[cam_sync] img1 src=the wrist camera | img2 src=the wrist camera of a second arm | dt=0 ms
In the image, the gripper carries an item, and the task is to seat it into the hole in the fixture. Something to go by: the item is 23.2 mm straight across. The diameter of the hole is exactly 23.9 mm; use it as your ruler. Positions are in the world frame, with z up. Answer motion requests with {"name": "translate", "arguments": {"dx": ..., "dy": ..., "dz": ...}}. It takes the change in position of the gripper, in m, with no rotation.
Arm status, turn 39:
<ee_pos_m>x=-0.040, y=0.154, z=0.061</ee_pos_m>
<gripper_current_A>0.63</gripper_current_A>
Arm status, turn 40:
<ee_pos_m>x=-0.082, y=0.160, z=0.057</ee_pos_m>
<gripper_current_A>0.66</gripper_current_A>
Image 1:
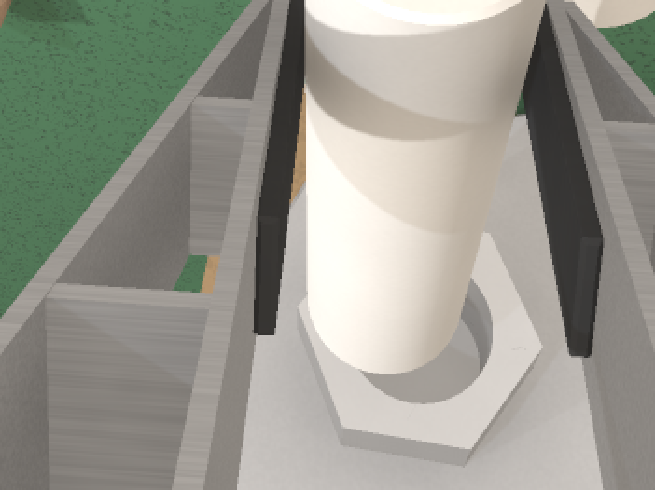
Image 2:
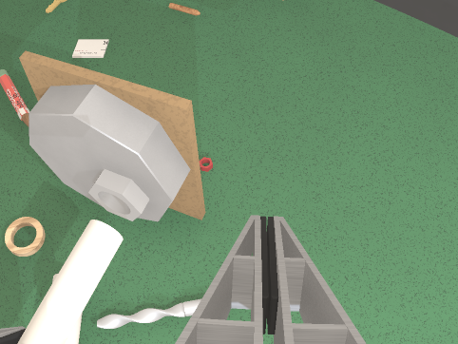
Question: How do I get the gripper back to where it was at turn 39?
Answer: {"name": "translate", "arguments": {"dx": 0.042, "dy": -0.006, "dz": 0.004}}
